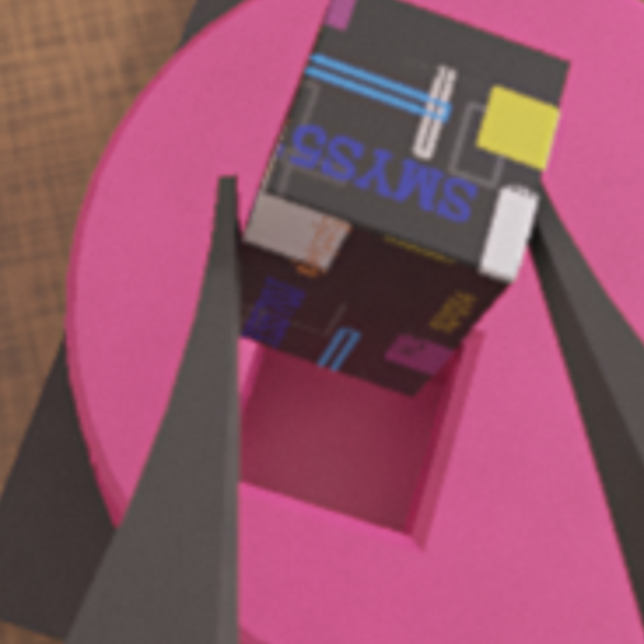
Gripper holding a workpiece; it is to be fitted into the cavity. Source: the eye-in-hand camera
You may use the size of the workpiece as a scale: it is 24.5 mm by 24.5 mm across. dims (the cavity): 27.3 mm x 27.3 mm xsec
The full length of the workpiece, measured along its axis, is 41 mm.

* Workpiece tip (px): x=341, y=267
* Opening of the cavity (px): x=343, y=403
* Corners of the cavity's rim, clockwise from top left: x=277, y=280, x=468, y=340, x=412, y=534, x=212, y=470
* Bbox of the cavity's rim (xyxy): [212, 280, 468, 534]
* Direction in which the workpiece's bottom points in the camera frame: [-0.21, 0.42, 0.89]
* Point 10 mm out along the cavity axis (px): x=349, y=384
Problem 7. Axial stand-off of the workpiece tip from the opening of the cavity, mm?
Unclear when looking along the axis: roughly 20 to 43 mm. A look from the side would settle it.
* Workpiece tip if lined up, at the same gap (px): x=366, y=329
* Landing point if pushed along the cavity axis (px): x=322, y=349
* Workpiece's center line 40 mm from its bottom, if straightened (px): x=373, y=131
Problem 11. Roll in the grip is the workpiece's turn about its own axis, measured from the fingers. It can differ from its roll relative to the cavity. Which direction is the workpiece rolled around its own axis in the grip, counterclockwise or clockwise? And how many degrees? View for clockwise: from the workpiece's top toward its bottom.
Clockwise, 21 deg
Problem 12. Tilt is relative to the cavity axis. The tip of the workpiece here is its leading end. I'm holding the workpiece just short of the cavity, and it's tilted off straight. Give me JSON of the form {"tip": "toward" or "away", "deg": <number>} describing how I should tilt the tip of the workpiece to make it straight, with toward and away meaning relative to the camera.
{"tip": "away", "deg": 3}
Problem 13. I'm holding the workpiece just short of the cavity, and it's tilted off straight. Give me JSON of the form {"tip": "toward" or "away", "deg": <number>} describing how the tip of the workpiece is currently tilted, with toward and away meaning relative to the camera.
{"tip": "toward", "deg": 3}
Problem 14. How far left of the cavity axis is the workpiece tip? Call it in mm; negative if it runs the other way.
5
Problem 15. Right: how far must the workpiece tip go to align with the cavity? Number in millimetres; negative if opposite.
5
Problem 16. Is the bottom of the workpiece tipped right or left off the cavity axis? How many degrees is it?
Left, 6 deg
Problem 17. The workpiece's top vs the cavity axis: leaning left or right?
Right
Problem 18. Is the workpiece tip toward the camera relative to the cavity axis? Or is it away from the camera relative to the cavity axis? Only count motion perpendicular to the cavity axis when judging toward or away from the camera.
Away
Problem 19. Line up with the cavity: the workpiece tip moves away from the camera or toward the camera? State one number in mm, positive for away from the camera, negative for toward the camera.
-6
